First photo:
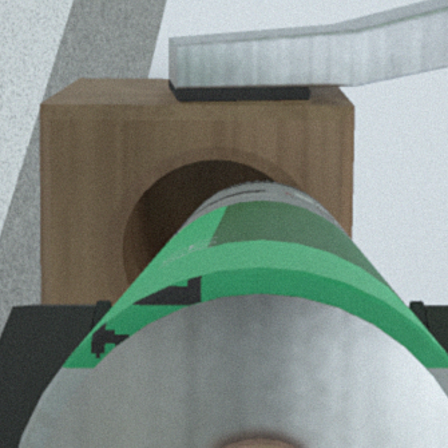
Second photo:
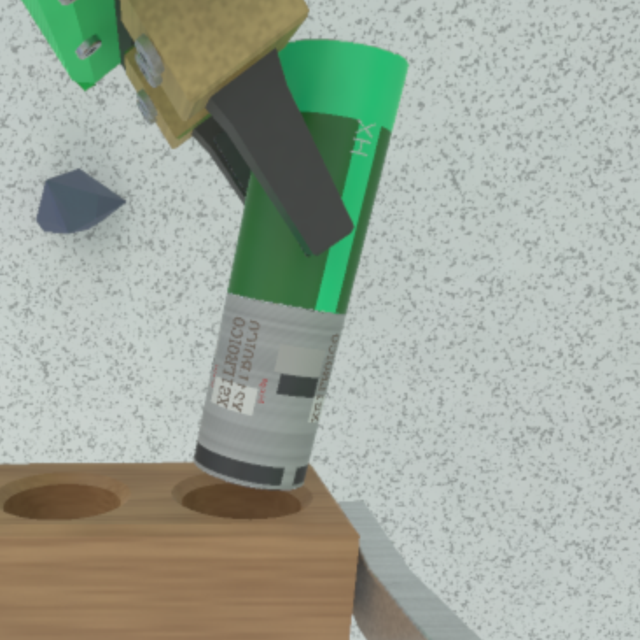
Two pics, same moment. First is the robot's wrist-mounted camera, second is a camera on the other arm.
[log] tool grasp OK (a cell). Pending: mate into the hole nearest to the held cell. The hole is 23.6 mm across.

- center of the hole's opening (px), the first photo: [214, 255]
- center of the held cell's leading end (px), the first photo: [261, 270]
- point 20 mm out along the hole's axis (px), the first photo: [209, 316]
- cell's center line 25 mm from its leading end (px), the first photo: [261, 311]
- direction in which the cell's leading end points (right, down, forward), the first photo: [-0.03, 0.10, 0.99]
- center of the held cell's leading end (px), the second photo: [247, 471]
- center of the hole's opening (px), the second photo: [241, 493]
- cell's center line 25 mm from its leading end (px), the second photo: [277, 339]
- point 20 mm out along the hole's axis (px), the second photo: [245, 393]
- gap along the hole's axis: 6.3 mm
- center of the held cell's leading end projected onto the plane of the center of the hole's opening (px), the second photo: [246, 503]
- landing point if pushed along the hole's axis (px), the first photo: [260, 253]
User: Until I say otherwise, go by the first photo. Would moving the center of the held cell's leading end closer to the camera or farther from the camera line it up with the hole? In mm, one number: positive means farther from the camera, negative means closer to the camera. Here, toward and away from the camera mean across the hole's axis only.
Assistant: 0.3
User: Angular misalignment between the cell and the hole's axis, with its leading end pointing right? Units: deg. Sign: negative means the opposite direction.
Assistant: 1
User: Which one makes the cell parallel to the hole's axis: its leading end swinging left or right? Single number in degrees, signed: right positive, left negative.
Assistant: -1
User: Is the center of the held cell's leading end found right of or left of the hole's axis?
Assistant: right
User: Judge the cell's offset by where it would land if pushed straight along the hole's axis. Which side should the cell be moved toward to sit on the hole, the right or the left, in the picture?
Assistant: left
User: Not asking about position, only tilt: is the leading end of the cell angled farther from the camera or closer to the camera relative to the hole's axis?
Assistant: farther
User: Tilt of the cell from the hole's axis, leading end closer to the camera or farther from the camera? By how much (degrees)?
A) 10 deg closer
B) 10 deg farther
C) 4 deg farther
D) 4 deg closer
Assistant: B
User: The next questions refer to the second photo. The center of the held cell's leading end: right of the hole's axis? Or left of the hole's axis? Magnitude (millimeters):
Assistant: 1.1 mm right
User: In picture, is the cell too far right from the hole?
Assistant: Yes
